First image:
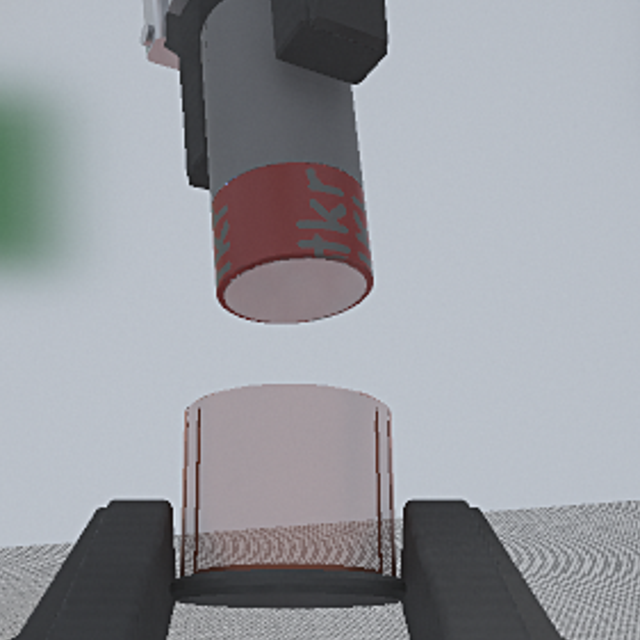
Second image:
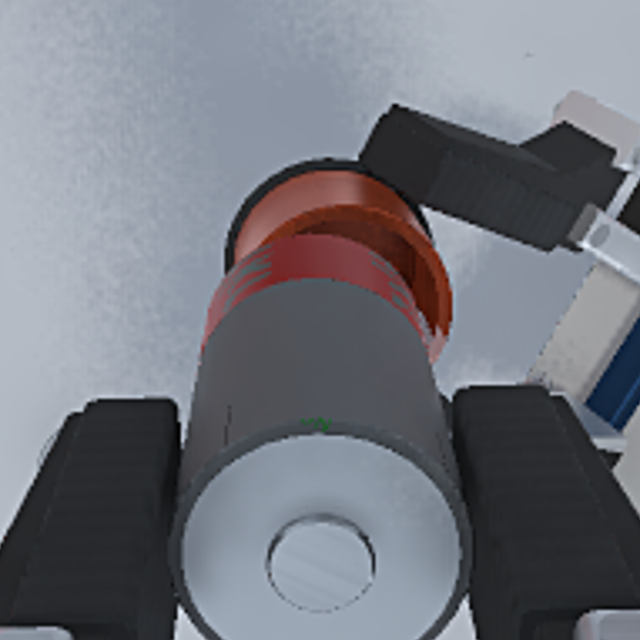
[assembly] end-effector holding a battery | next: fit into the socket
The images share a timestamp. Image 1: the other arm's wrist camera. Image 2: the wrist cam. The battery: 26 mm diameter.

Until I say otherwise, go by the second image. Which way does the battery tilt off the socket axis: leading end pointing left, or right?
right
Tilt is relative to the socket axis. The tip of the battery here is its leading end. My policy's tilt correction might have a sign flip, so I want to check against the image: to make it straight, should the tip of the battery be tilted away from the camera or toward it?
The tip should be tilted away from the camera.
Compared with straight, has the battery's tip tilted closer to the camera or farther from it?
Closer to the camera.
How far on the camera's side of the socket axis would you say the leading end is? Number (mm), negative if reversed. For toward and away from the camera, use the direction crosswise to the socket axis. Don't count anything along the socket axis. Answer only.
6
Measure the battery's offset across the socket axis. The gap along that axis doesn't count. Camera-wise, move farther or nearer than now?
Farther
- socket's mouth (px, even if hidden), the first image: (287, 415)
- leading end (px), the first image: (295, 293)
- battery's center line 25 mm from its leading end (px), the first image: (283, 159)
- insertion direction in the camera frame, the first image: [0.00, 0.97, -0.24]
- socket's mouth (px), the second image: (344, 312)
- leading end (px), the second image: (312, 335)
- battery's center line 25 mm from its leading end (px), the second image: (315, 426)
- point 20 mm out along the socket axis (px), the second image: (358, 361)
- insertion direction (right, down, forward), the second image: [-0.04, -0.32, 0.95]
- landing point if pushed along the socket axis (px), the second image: (301, 281)
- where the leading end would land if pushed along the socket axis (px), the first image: (295, 428)
